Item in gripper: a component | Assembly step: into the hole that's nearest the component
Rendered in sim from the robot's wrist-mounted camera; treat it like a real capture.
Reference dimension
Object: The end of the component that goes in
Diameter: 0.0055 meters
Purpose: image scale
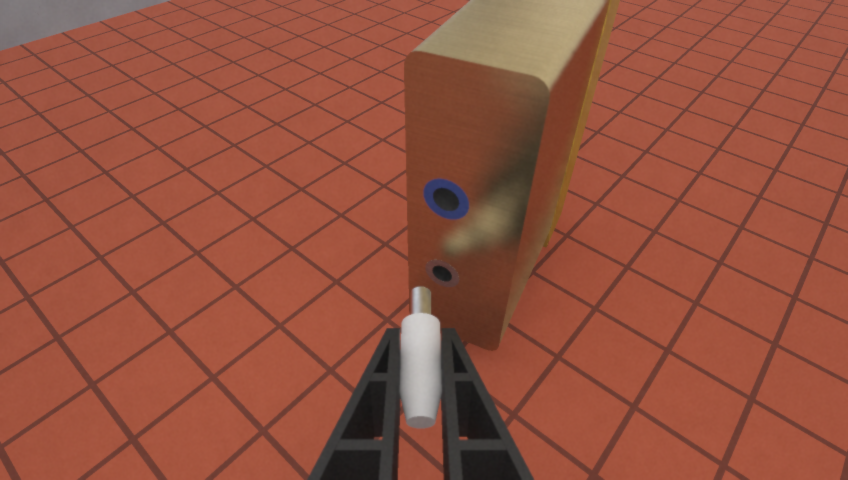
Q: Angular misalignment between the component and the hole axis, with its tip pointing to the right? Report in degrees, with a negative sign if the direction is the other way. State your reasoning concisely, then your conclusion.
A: Tip at (420, 290)
30 mm back along its center line: (420, 393)
If it were straight, that would be at (364, 380)
The difference has a component of 54.6 px to the right
At about 4.32 px/mm, that's 54.6 / 4.32 = 12.6 mm
Its tail end leans asin(12.6 / 30) = 25° that way, so its tip points to the left
Answer: -25

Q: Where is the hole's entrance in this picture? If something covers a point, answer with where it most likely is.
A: (442, 273)

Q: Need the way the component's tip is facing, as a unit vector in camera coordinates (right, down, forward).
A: [0.00, -0.72, 0.70]

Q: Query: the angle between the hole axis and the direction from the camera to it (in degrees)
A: 53

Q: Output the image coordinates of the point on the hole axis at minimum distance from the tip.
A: (429, 294)

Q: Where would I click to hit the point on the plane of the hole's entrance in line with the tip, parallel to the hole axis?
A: (433, 269)
